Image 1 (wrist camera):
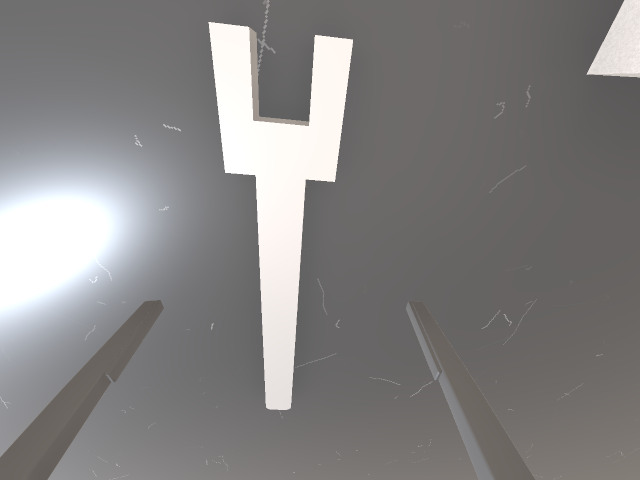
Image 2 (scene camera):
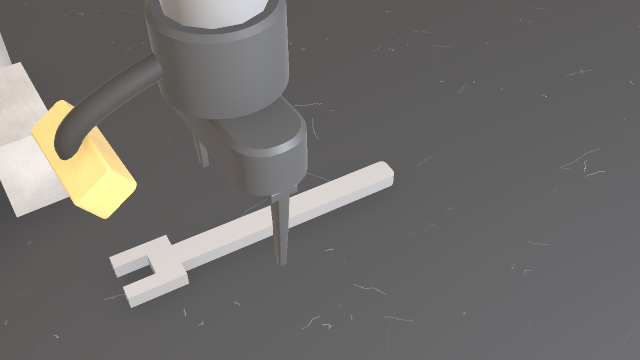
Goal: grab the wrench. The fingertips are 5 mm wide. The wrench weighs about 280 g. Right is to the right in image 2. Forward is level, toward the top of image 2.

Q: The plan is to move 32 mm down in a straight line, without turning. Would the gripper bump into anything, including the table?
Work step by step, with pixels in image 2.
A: Path of the gripper's tip: (240, 210) to (244, 242)
Height above the table: 21 mm to -11 mm
After 22 mm, a finger hits the table at (206, 189).
Answer: Yes.
